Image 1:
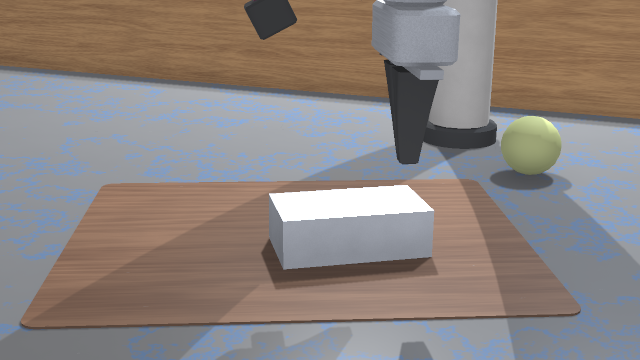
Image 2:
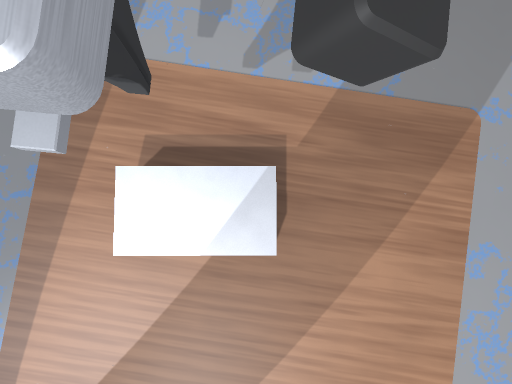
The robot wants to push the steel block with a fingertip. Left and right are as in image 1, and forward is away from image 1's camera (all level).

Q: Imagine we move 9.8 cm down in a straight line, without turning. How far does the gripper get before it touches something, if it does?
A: About 8.9 cm
